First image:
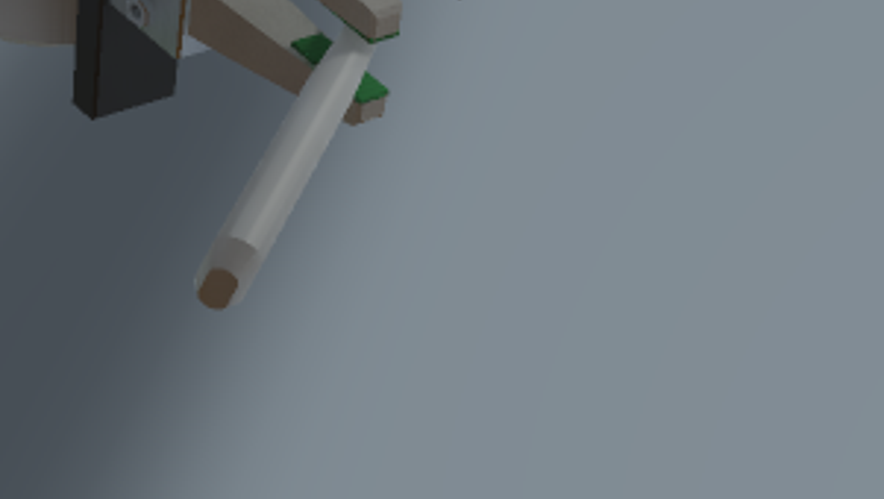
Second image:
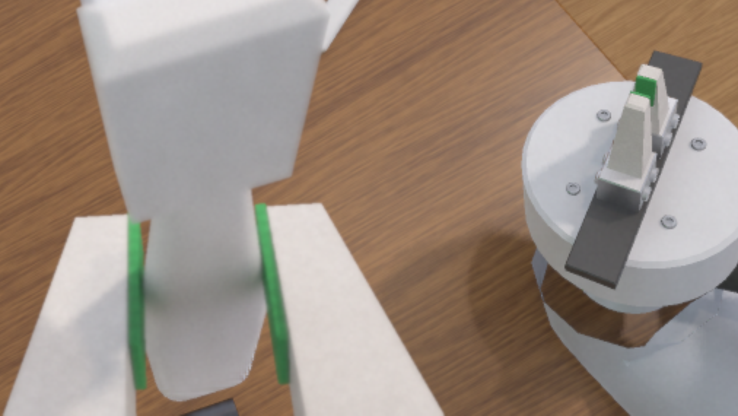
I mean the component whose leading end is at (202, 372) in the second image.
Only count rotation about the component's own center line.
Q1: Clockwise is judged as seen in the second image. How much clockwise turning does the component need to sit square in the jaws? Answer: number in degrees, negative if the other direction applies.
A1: 14.0
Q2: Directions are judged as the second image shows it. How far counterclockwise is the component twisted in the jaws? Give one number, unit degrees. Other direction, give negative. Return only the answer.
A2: 14.0
